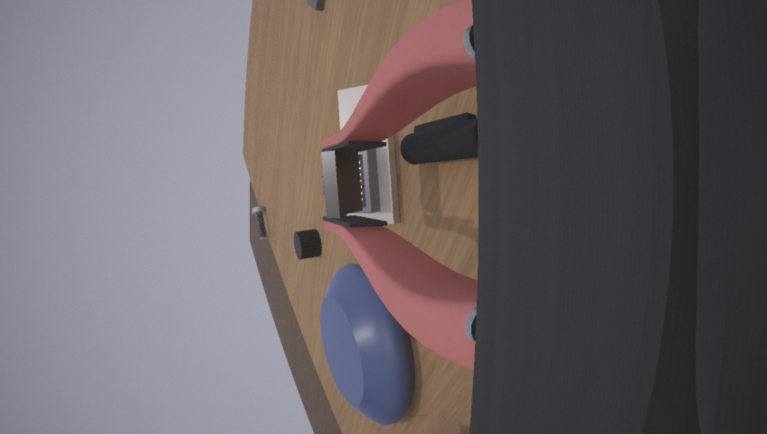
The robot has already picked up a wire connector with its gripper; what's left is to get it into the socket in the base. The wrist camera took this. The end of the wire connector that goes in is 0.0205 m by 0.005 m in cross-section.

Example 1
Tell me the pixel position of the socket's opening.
[358, 181]
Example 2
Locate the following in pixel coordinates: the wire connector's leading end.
[355, 181]
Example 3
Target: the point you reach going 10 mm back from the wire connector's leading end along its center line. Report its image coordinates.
[338, 183]
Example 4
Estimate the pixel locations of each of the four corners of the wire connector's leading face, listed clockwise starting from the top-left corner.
[347, 153], [358, 151], [363, 210], [351, 210]
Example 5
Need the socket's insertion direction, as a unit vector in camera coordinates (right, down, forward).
[0.51, -0.15, 0.85]
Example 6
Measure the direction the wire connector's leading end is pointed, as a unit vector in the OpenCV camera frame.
[0.51, -0.15, 0.85]
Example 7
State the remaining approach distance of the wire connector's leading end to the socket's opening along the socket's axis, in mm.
18.0 mm
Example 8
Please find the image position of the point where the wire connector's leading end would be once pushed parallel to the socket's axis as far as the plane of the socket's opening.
[381, 177]
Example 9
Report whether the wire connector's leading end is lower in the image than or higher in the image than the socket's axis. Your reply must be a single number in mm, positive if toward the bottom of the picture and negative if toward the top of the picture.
0.0
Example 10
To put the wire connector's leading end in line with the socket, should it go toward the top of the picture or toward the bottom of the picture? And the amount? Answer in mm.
0.0 mm
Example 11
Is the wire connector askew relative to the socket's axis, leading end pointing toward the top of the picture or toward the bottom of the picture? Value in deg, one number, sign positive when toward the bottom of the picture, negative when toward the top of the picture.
0
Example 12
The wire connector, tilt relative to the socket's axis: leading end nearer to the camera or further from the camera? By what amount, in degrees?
0°
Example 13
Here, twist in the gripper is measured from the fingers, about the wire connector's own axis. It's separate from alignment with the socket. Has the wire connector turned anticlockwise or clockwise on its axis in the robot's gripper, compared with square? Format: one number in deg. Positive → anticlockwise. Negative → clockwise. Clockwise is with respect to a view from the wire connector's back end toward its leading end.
1
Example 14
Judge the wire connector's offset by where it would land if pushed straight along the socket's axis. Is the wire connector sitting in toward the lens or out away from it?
in
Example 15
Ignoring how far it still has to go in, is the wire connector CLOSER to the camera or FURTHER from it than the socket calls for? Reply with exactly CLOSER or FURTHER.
CLOSER
